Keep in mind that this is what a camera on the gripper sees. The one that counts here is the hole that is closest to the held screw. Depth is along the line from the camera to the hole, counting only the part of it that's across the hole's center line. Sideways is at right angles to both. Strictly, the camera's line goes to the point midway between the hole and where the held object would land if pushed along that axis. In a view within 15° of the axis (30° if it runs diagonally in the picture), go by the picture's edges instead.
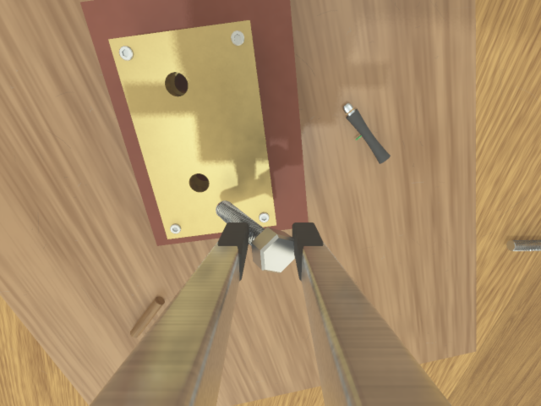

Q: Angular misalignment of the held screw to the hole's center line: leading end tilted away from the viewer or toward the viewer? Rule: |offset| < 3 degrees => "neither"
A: away

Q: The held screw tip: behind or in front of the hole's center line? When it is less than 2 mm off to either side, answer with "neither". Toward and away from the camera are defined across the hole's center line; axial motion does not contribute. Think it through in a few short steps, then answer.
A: Leading end at [223, 208], hole at [199, 183]
Gap along the axis ≈ 10.0 mm
Pushed straight in, it lands at [225, 199]
Its miss has a component of 7.0 px away from the viewer
Scale that way ≈ 1.99 px/mm
Offset = 7.0 / 1.99 = 3.5 mm
Final answer: behind

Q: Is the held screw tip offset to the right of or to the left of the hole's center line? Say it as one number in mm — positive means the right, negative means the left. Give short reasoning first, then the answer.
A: Leading end at [223, 208], hole at [199, 183]
Gap along the axis ≈ 10.0 mm
Pushed straight in, it lands at [225, 199]
Its miss has a component of 30.7 px to the right
Scale that way ≈ 2.19 px/mm
Offset = 30.7 / 2.19 = 14.0 mm
Final answer: 14.0

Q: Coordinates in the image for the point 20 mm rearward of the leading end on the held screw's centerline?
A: [242, 224]

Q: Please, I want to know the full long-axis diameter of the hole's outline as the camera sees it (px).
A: 21

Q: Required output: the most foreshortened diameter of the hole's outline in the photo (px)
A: 19

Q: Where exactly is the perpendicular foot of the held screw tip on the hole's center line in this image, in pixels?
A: [195, 191]
